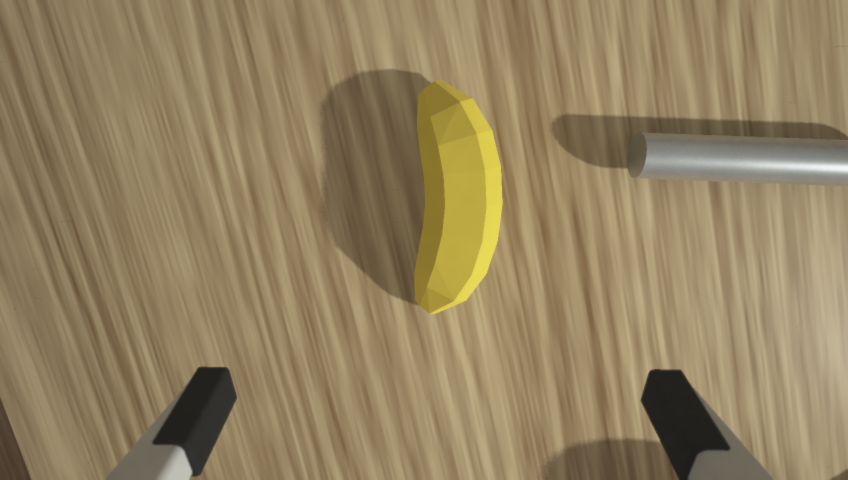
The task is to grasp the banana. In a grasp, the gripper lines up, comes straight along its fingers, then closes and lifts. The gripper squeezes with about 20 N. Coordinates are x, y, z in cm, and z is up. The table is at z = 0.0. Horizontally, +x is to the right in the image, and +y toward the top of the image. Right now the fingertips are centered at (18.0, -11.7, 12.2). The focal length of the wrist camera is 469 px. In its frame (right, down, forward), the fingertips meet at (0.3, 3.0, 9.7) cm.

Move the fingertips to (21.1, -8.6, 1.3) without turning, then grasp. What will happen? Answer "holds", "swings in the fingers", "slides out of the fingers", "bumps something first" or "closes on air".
holds

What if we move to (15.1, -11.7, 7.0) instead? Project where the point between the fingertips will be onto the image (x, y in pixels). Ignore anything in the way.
(347, 307)

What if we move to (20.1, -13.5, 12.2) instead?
(537, 464)

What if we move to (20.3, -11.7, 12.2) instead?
(551, 384)
